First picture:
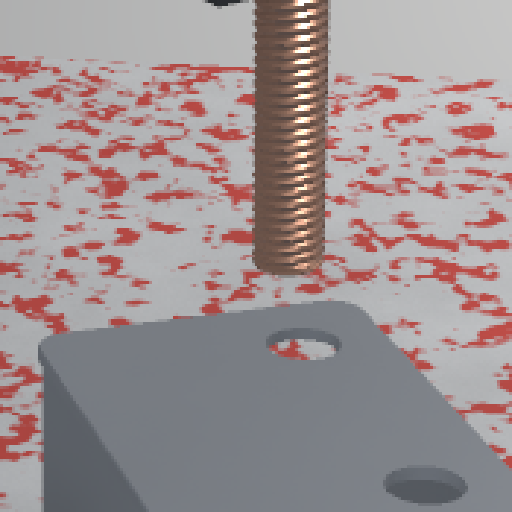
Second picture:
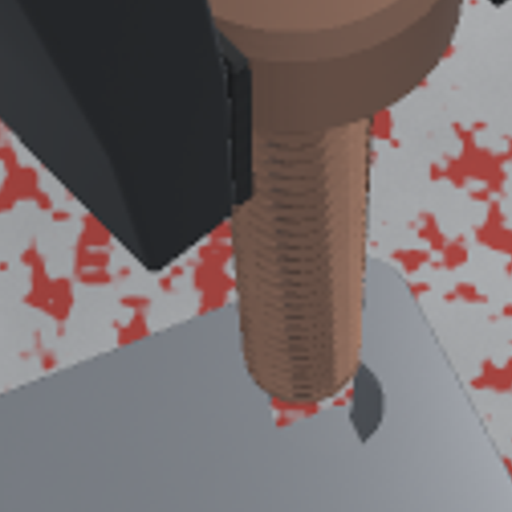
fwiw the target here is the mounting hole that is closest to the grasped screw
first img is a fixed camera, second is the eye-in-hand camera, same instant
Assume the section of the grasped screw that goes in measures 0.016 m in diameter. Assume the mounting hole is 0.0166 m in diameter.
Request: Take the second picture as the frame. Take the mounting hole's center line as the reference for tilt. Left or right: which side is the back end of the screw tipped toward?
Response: Left
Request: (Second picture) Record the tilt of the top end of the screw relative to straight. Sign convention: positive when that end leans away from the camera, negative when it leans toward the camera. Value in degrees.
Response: -2°
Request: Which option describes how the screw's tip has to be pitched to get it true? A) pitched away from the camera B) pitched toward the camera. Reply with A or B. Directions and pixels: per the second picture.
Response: B
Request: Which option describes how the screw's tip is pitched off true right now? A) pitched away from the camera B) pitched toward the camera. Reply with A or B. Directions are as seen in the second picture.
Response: A
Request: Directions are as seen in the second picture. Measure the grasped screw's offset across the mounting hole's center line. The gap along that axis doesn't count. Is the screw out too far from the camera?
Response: No
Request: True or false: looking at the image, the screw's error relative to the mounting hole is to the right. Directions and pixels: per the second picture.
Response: False
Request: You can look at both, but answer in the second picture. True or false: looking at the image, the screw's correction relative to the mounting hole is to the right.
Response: True
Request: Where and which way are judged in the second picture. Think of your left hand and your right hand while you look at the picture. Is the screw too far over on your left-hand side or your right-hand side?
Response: It's too far over on the left-hand side.
